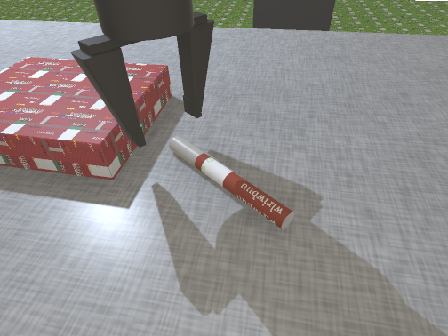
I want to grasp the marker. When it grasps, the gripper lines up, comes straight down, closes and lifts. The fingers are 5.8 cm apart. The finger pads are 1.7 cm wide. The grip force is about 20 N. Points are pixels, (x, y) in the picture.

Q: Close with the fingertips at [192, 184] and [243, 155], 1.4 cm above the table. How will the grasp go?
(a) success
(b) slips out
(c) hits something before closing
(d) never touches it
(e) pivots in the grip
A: b
